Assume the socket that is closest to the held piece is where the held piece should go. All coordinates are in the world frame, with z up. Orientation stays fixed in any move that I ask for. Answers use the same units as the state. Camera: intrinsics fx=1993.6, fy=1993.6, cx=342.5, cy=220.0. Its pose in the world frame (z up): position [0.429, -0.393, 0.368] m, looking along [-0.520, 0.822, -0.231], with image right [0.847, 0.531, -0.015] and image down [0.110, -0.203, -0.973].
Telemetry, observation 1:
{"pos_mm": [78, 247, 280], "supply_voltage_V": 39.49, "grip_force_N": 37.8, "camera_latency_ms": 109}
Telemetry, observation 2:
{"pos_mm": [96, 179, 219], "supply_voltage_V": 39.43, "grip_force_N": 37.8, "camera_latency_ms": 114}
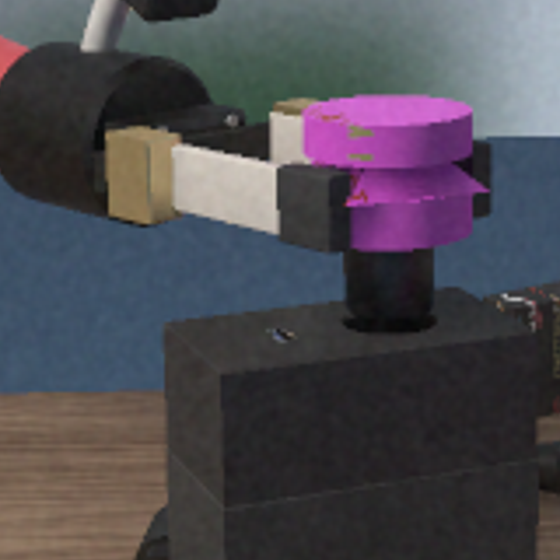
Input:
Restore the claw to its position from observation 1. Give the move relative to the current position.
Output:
[-18, 68, 61]
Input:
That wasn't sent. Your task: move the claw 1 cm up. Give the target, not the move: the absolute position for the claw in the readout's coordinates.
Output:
[96, 179, 229]
